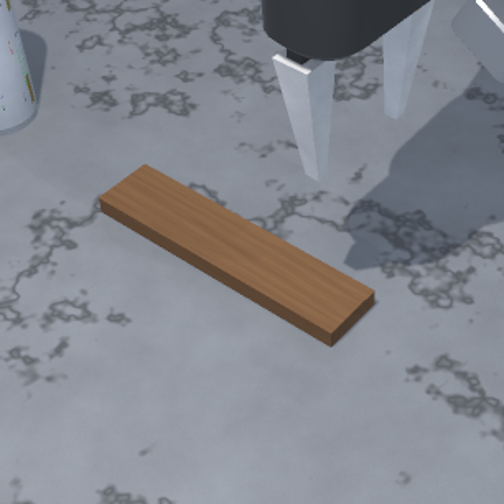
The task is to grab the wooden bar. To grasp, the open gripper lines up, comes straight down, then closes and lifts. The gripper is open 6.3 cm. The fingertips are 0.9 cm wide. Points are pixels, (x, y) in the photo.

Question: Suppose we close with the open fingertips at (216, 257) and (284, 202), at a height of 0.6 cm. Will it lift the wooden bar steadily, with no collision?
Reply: No.
